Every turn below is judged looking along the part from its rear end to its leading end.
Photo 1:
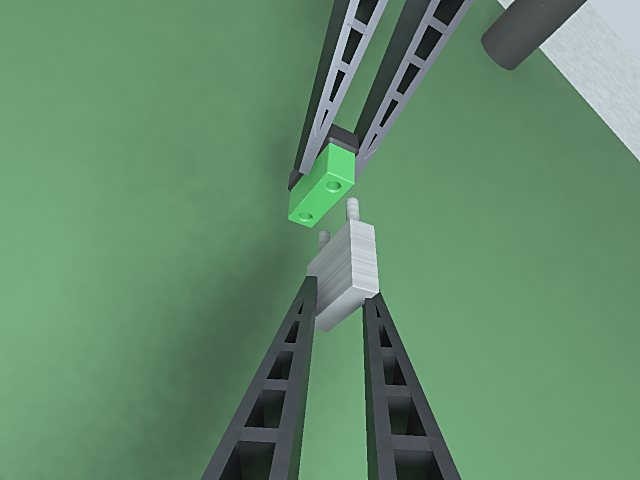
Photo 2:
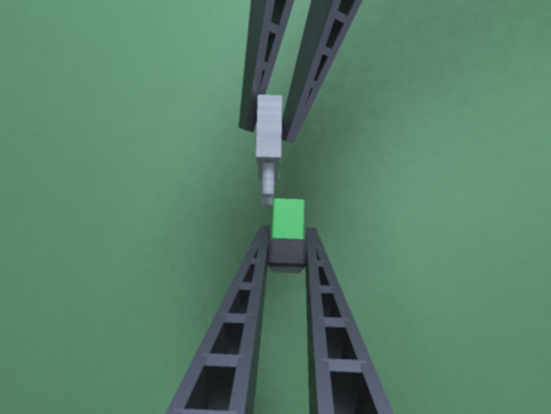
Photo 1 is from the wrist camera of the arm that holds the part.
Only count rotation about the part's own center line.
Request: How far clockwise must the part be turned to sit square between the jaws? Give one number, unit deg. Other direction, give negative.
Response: -28
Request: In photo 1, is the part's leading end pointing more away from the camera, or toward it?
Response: away
